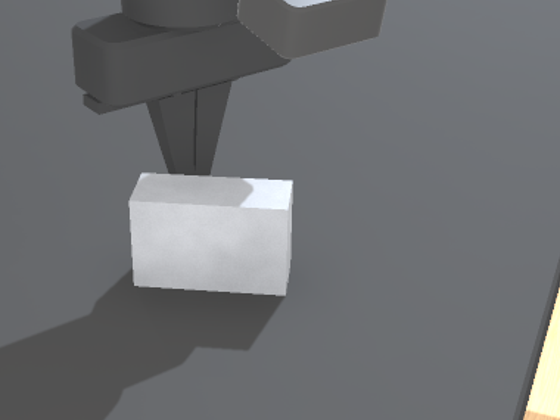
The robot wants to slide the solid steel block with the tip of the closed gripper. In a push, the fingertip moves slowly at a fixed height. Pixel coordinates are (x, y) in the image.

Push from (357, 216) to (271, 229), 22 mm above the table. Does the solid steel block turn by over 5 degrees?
No
